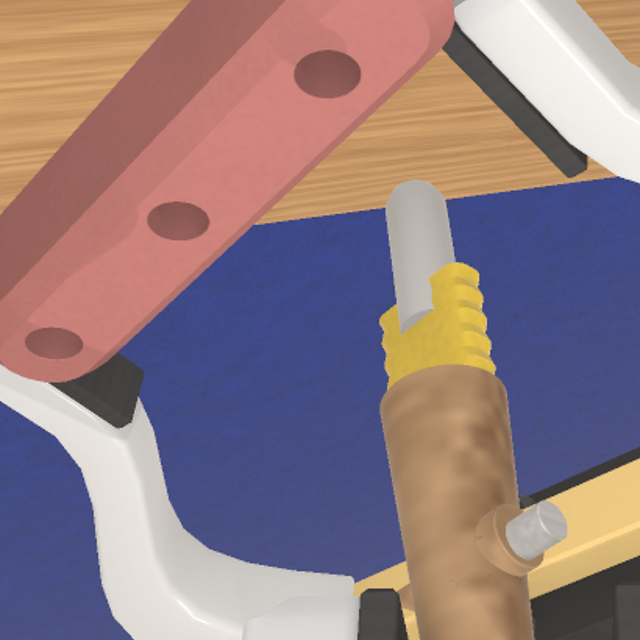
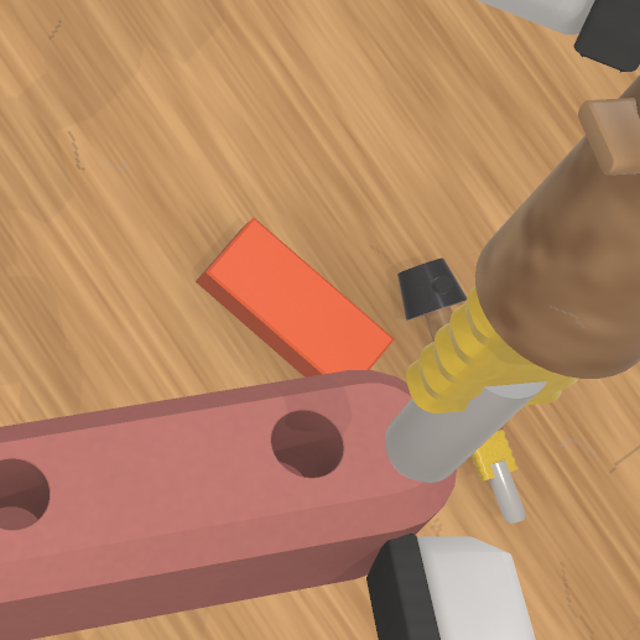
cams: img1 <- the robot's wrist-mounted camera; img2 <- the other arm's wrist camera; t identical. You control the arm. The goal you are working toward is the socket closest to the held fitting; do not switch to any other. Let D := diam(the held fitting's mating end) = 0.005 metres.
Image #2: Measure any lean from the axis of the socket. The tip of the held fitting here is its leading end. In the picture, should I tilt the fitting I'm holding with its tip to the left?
No
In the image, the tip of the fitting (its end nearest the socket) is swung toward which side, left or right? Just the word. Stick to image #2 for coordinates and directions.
left
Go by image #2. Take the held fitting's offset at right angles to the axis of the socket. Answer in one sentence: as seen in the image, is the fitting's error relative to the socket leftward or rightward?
Its error is rightward.
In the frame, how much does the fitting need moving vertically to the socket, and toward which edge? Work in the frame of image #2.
5.8 mm, toward the top edge
